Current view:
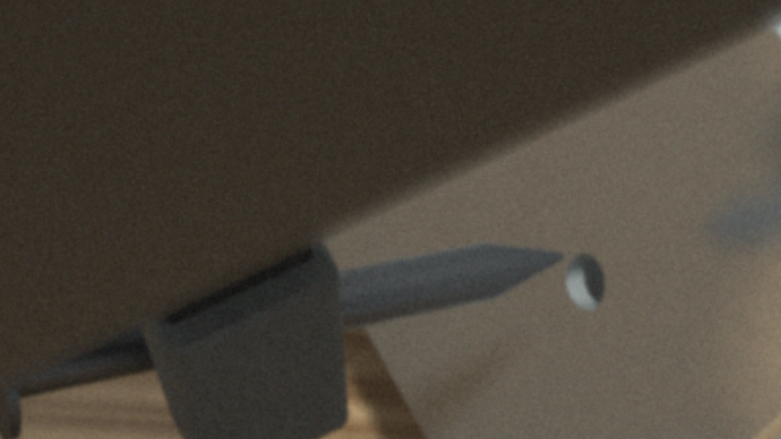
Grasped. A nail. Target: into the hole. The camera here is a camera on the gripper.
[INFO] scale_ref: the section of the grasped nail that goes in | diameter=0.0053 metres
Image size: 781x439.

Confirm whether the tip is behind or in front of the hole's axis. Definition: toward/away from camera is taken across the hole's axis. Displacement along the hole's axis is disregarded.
In front
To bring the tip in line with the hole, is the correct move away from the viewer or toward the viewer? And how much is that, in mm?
Away, 8.2 mm
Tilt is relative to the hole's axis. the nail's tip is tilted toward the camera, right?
yes
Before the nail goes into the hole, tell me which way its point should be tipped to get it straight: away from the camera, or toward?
Away
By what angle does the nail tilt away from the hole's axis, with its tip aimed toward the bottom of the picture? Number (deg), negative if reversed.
-1
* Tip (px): (562, 256)
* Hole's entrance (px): (585, 281)
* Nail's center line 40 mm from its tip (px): (159, 337)
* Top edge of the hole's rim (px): (580, 253)
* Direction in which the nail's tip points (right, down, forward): [0.90, -0.23, 0.38]
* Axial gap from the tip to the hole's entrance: 9.9 mm
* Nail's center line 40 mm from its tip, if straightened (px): (197, 324)
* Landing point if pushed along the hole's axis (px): (636, 242)
